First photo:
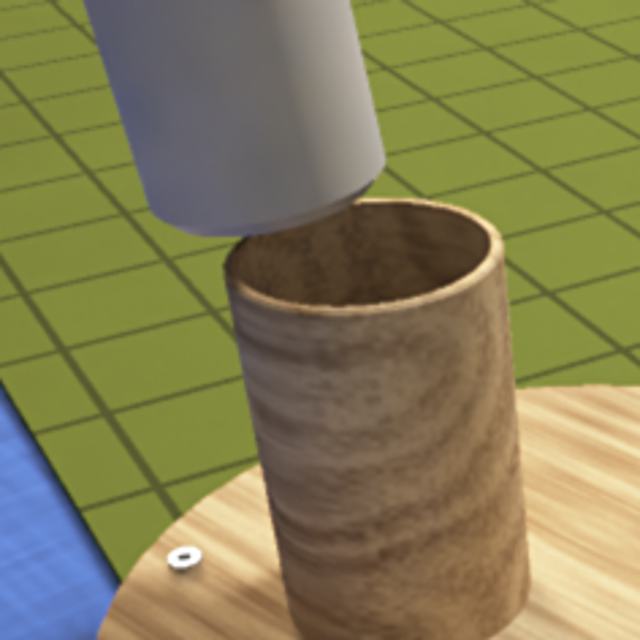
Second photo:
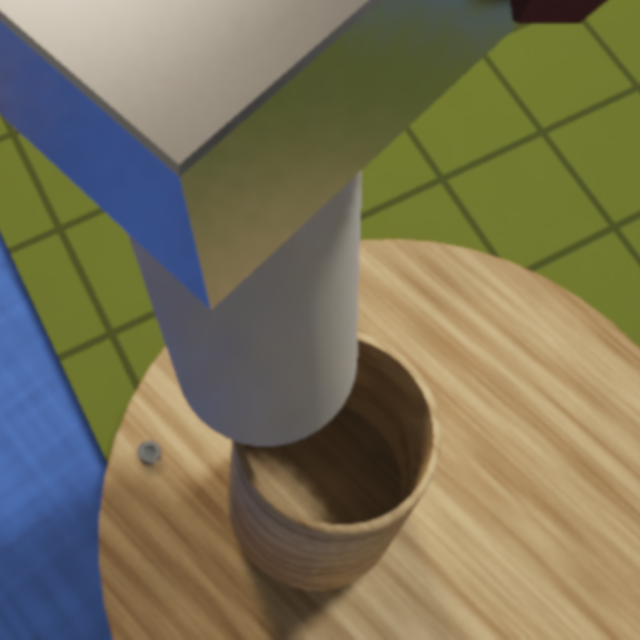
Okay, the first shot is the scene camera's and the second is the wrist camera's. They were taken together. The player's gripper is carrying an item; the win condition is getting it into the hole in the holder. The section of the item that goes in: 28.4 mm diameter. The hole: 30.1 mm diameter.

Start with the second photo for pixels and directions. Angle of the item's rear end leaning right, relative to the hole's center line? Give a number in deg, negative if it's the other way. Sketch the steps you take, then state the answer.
Bottom at (266, 361)
50 mm back along its center line: (243, 210)
If it were straight, that would be at (285, 219)
The difference has a component of 43.6 px left
At about 8.22 px/mm, that's 43.6 / 8.22 = 5.3 mm
Its rear end leans asin(5.3 / 50) = 6° that way, so its bottom points right
=> -6

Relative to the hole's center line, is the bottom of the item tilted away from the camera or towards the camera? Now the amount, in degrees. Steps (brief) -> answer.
Bottom at (266, 361)
50 mm back along its center line: (243, 210)
If it were straight, that would be at (285, 219)
The difference has a component of 0.3 px towards the camera
At about 7.35 px/mm, that's 0.3 / 7.35 = 0.0 mm
Its rear end leans asin(0.0 / 50) = 0° that way
=> 0°

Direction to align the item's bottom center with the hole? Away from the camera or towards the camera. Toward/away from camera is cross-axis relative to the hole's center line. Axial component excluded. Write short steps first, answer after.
The second photo: bottom at (266, 361), hole at (337, 426)
The first photo: bottom at (272, 196), hole at (363, 250)
Let g be the gap along the axis, d the offset away from the second photo's camera, and s the offset to the right in the second photo
s ≈ -13.1 mm
In the second photo it looks 5.6 mm out along the axis: 0.31 g + 0.95 d + 0.11 s = 5.6
In the first photo it looks 7.3 mm out along the axis: 0.92 g + 0.36 d - 0.14 s = 7.3
Solving: g = 3.5 mm, d = 6.3 mm
=> Towards

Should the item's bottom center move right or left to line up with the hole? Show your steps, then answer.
Bottom at (266, 361), hole at (337, 426)
Gap along the axis ≈ 3.5 mm
Pushed straight in, it lands at (265, 368)
Its miss has a component of 83.5 px left
Scale that way ≈ 6.37 px/mm
Offset = 83.5 / 6.37 = 13.1 mm
=> Right
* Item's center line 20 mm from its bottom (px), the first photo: (225, 25)
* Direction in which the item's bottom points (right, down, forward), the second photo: [0.10, 0.52, 0.85]
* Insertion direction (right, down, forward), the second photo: [0.00, 0.50, 0.86]
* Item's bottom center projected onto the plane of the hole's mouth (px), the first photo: (277, 223)

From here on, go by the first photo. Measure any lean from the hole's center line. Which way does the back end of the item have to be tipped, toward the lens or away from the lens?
Toward the lens

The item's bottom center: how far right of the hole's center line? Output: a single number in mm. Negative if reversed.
-9.6

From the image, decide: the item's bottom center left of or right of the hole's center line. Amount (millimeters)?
Left, 9.6 mm

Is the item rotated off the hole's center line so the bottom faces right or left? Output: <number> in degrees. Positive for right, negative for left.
6
